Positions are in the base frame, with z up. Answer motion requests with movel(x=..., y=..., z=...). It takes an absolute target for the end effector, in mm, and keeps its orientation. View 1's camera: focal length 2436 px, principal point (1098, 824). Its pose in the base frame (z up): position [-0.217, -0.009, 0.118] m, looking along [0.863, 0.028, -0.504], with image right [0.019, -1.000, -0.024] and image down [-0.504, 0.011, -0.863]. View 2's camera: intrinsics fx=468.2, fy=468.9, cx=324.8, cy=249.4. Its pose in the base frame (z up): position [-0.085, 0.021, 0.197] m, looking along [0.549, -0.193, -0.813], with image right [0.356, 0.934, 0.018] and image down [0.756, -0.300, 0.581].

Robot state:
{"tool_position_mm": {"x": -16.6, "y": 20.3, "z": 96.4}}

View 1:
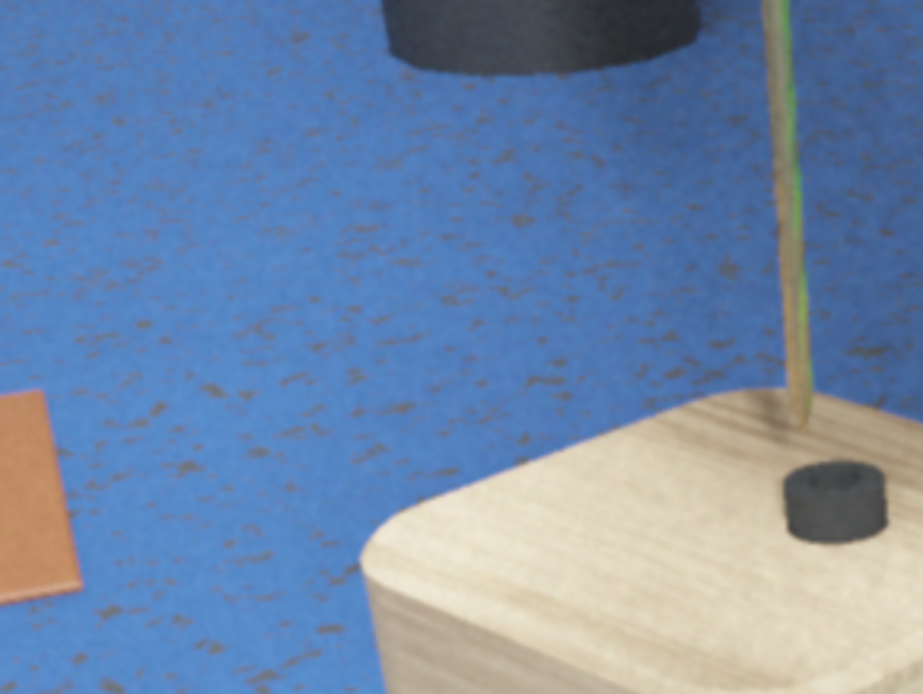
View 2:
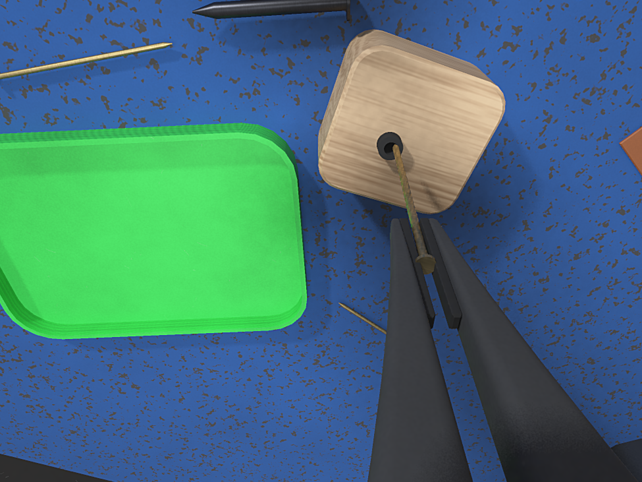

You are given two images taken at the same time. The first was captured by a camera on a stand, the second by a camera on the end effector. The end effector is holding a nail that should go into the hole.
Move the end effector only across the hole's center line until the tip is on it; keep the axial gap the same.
movel(x=-12.9, y=18.5, z=96.4)
